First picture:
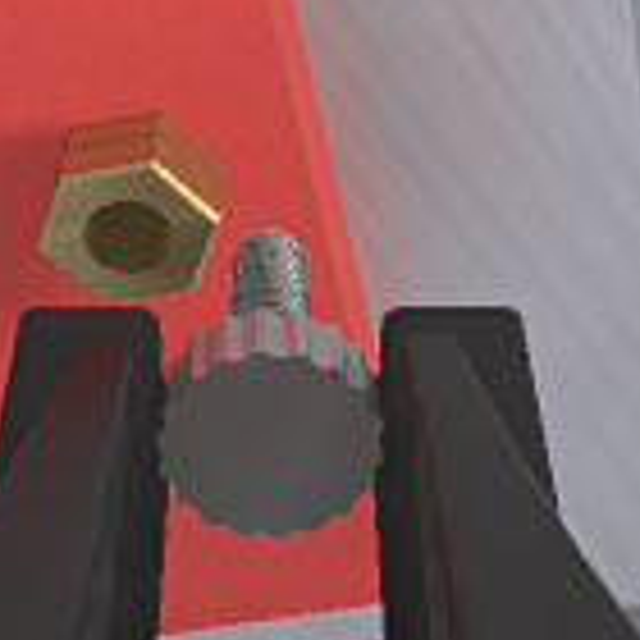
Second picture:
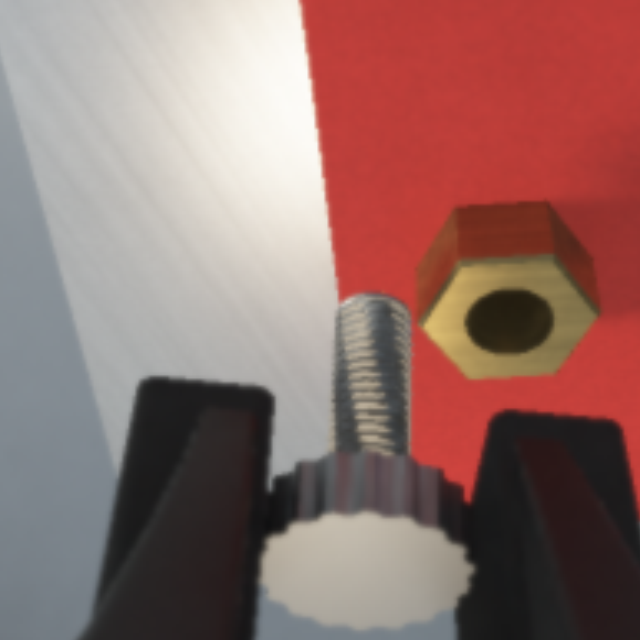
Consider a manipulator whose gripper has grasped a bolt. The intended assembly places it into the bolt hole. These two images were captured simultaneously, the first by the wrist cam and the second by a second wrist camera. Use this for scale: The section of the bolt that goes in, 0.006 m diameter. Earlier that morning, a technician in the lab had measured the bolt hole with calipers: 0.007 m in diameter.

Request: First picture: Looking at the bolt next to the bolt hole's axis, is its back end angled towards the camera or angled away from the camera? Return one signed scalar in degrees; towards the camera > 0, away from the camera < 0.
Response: 8
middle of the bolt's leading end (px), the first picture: (270, 261)
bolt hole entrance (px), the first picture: (128, 237)
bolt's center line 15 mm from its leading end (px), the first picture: (270, 377)
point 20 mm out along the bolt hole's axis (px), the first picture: (103, 425)
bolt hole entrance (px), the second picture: (509, 322)
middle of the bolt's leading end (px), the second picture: (373, 315)
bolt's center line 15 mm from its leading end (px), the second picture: (367, 478)
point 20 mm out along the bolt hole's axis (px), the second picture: (529, 518)
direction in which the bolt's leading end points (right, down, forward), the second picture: [0.03, -0.69, 0.72]
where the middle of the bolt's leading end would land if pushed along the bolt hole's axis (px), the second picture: (374, 300)
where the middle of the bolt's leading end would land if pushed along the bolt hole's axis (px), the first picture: (270, 246)
